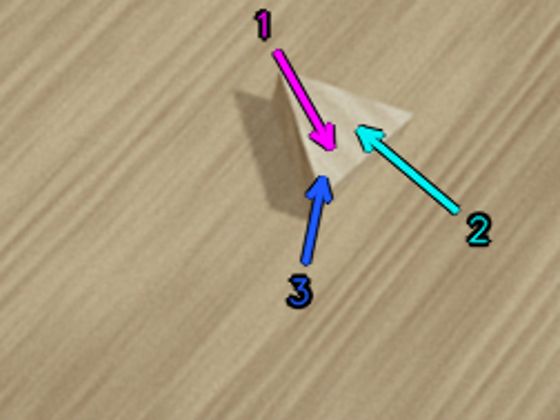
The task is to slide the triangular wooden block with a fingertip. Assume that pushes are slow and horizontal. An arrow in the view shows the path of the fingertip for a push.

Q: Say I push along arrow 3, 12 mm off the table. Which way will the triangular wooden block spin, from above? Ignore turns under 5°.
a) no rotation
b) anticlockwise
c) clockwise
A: a
